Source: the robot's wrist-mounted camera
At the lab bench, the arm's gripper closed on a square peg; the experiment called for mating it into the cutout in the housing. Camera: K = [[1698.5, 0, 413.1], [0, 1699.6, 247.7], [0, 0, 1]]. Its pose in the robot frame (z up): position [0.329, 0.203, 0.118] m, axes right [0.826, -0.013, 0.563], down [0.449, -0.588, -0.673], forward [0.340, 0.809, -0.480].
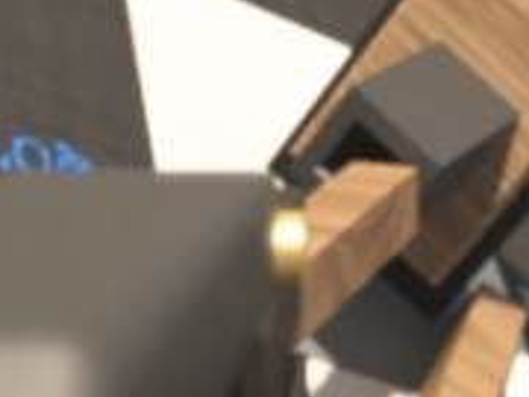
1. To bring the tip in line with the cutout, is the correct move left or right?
left

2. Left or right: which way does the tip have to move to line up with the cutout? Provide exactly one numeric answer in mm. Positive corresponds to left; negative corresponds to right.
3.6

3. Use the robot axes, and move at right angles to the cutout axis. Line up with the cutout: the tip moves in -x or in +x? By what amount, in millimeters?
-x, 3.8 mm

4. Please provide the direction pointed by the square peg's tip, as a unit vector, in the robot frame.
[0.42, 0.90, -0.08]

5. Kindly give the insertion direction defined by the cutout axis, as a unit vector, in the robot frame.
[0.49, 0.87, 0.00]

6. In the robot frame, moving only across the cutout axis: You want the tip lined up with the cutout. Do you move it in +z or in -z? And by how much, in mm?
-z, 0.2 mm

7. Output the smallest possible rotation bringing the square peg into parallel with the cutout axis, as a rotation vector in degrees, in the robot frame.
[4, -2, -4]

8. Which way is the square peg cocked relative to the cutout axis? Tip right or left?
left

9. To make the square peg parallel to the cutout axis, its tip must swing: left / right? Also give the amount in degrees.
right, 6 deg

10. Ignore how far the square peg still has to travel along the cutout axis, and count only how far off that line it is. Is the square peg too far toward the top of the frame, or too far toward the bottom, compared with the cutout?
Too far toward the bottom

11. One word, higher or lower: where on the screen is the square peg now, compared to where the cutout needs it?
lower
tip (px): x=385, y=197
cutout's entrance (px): x=362, y=169
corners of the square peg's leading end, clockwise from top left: x=353, y=162, x=417, y=168, x=416, y=232, x=353, y=226
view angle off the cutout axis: 29 deg
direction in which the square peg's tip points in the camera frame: [0.29, -0.29, 0.91]
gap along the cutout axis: 1.7 mm
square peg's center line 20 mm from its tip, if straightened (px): x=307, y=249
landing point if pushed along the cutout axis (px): x=391, y=193
